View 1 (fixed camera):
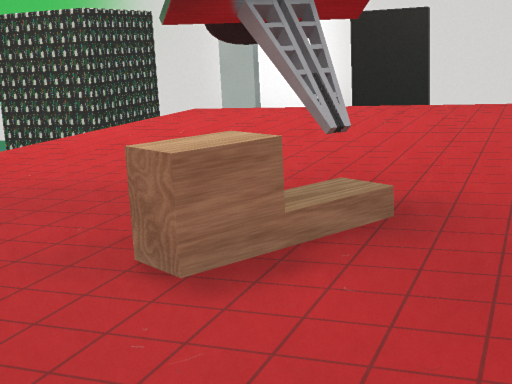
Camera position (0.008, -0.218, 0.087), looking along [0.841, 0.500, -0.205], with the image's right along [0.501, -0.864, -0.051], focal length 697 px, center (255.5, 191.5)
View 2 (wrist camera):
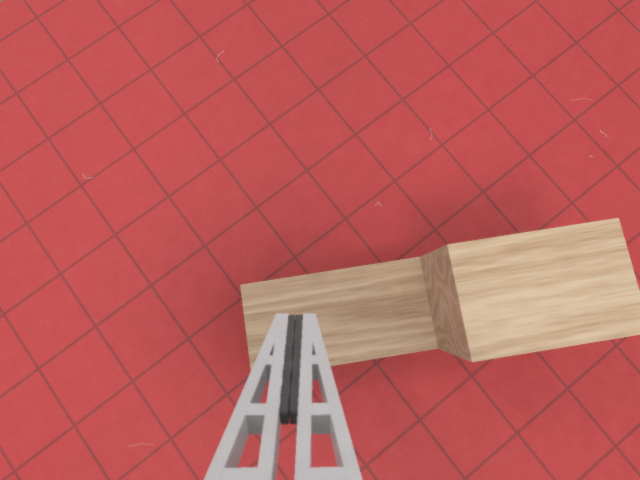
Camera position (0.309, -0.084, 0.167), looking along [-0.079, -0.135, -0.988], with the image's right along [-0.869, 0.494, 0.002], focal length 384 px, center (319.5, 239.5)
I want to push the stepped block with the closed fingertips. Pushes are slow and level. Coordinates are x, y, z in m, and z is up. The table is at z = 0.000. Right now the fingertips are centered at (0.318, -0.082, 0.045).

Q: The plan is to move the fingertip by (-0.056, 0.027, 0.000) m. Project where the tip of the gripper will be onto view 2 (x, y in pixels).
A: (494, 306)

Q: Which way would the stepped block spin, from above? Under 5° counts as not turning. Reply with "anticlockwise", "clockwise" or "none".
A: none
